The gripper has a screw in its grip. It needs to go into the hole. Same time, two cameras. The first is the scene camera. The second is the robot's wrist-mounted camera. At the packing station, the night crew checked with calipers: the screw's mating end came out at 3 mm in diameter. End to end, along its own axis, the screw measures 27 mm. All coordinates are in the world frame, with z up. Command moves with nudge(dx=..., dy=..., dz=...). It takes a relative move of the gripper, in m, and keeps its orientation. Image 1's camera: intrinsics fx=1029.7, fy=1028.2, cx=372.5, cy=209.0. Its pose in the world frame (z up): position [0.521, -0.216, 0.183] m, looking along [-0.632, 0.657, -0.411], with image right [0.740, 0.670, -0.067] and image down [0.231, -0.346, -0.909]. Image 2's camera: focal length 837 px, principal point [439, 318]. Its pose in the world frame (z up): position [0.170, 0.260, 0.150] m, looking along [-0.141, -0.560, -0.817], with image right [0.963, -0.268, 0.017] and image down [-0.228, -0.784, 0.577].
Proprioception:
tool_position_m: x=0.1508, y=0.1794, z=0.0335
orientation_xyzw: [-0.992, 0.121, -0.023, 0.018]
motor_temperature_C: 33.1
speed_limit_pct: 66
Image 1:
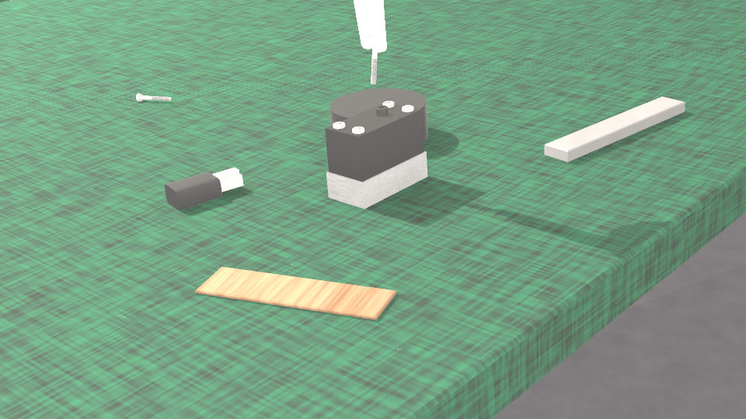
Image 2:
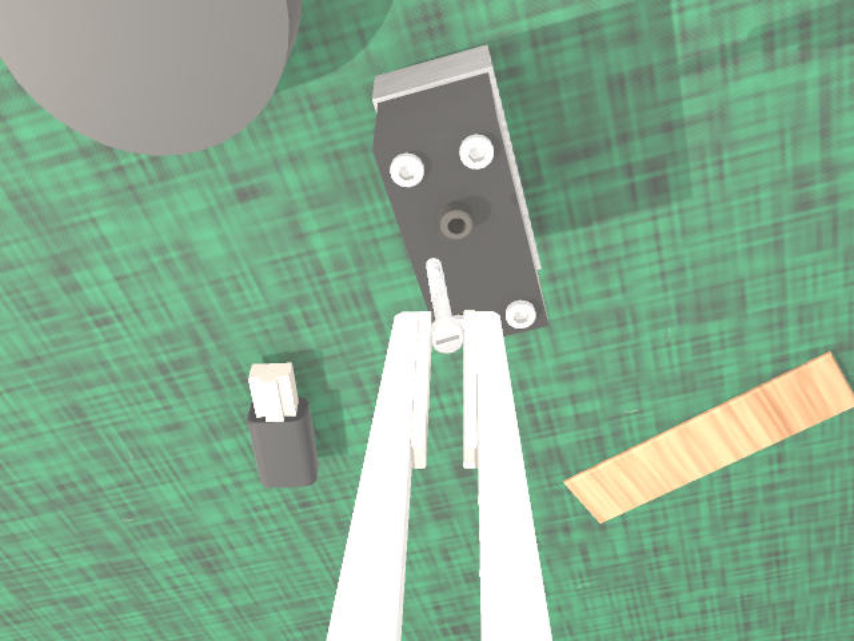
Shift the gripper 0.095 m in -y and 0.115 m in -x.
nudge(dx=-0.1150, dy=-0.0950, dz=0.0000)

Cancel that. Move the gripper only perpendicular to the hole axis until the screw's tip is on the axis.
nudge(dx=0.0050, dy=-0.0001, dz=0.0000)
